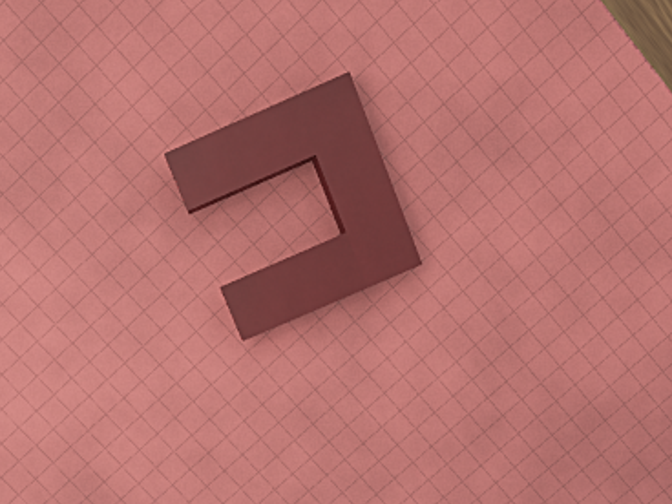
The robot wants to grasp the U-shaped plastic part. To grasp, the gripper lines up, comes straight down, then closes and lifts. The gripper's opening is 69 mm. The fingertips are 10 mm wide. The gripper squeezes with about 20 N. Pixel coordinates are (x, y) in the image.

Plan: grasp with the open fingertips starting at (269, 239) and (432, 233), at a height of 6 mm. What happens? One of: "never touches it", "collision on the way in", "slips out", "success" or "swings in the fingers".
success
